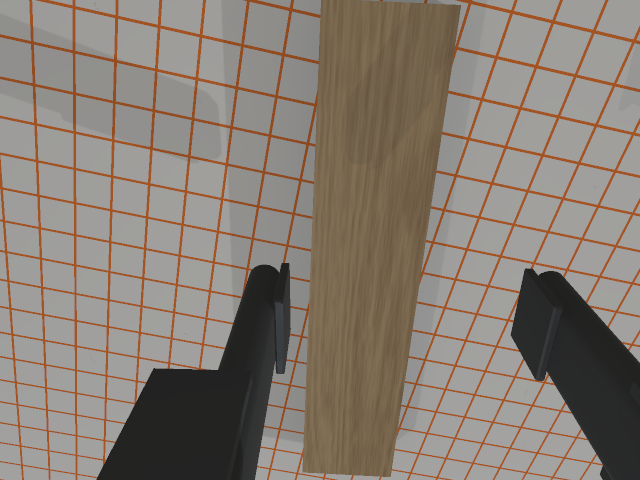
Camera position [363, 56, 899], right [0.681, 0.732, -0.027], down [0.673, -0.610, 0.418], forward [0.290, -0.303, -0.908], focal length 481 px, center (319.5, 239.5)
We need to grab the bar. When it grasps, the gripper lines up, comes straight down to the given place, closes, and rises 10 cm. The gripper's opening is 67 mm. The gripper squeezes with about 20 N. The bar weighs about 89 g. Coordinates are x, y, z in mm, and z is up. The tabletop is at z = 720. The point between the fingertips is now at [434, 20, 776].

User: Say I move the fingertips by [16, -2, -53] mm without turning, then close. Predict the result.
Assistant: A finger hits the bar on the way in.

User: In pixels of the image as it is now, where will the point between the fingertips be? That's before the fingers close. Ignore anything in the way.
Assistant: [406, 259]

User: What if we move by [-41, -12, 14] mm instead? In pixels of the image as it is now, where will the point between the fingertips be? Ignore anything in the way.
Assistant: [271, 253]

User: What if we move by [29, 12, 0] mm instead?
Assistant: [493, 338]

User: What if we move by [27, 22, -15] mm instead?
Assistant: [502, 290]
